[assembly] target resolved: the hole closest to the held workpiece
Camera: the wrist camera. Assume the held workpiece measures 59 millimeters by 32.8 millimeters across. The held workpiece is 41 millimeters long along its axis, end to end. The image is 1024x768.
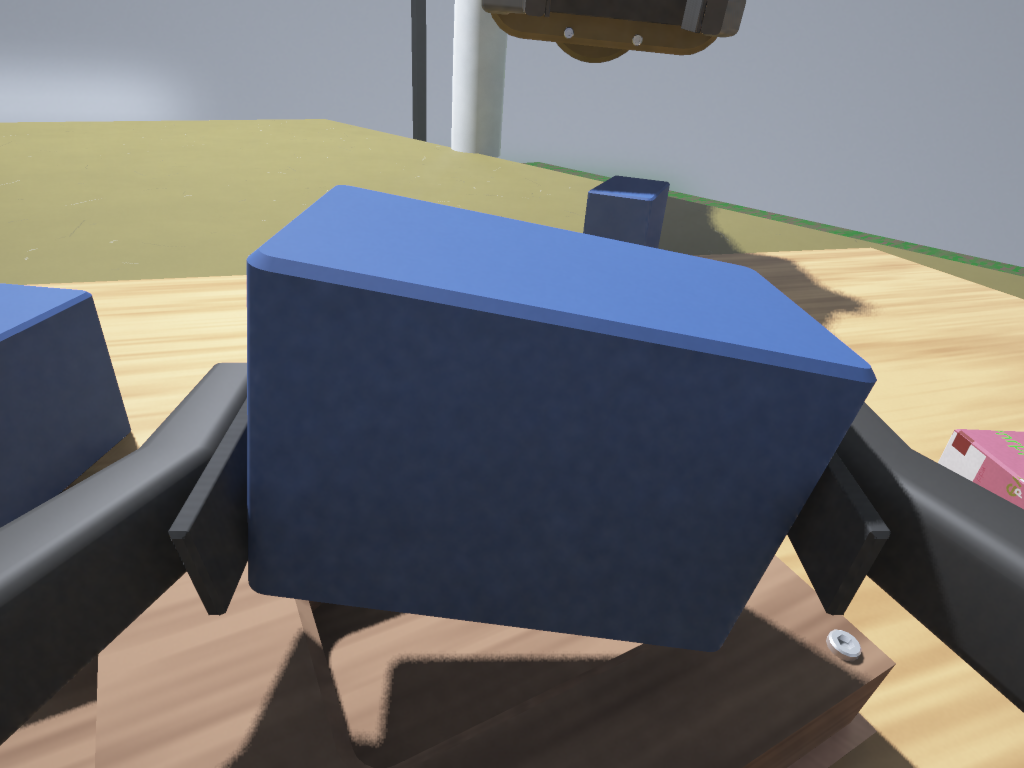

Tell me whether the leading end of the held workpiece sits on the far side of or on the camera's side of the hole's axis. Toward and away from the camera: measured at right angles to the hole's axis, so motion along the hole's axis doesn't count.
Camera's side
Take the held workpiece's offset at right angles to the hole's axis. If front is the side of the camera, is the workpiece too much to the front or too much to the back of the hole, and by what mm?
Too much to the front, 6 mm.
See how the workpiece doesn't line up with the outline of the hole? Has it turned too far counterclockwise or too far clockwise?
clockwise
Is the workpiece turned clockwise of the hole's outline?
Yes.
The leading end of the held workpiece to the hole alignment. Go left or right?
Right
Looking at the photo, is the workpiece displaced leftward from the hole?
Yes
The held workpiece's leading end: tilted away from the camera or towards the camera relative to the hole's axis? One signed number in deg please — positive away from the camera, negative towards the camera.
-4
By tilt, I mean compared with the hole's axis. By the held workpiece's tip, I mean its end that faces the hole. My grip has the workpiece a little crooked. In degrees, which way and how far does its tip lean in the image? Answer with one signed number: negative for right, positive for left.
6°
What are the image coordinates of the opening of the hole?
[514, 576]
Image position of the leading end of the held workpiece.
[493, 533]
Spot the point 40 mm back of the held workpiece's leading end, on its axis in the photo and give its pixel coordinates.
[563, 269]
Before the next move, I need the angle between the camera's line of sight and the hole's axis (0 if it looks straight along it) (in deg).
40°
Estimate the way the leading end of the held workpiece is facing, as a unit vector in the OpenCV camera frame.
[-0.20, 0.86, 0.47]
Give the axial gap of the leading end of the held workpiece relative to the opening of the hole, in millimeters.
15 mm
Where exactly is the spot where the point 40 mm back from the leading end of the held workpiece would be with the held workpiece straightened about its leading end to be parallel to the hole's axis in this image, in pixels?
[525, 271]
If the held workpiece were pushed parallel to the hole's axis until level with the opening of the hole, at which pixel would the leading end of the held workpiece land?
[485, 601]
